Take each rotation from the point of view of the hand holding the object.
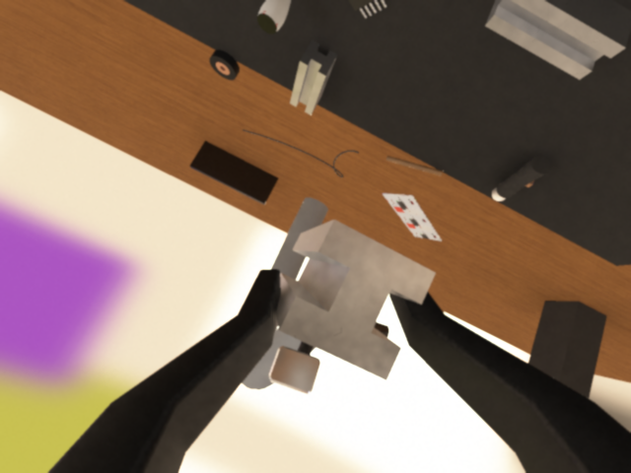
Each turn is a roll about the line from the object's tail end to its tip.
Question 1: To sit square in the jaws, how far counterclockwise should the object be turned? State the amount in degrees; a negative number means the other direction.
27
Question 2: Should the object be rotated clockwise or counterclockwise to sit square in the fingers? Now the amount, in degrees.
Counterclockwise, 27°
